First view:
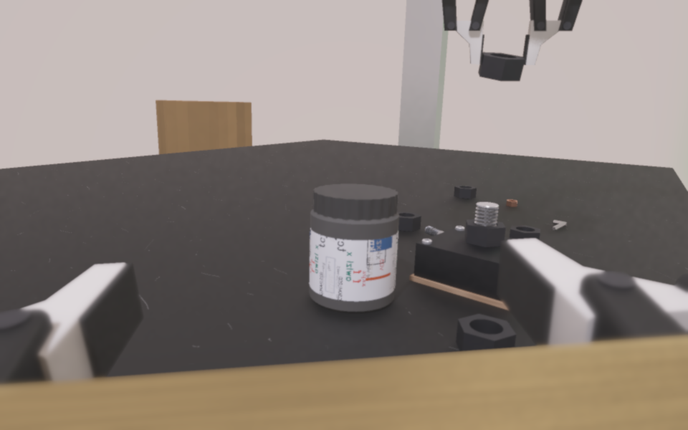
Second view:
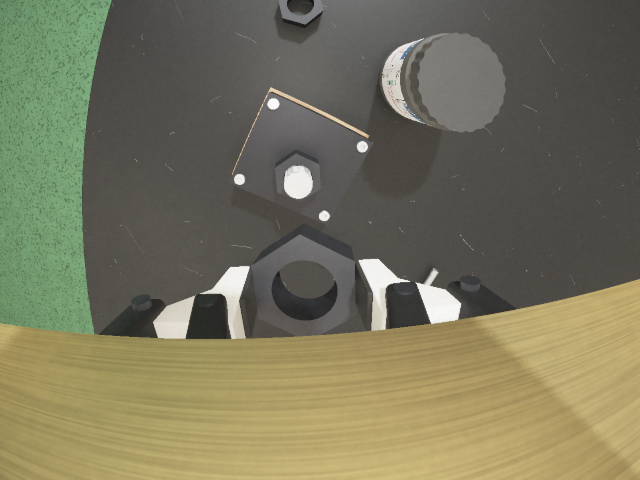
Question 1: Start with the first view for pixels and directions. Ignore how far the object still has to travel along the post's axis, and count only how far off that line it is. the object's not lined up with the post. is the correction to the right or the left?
to the right

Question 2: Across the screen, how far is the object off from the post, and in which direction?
1.8 mm to the left

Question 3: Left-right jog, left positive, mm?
-1.8 mm

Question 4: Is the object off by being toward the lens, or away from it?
Toward the lens, 0.9 mm.

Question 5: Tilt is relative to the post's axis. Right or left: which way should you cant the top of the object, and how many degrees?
Left, 7 degrees

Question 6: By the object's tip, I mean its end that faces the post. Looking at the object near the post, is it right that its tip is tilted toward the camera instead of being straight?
No

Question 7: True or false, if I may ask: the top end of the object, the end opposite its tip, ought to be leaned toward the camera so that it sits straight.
False
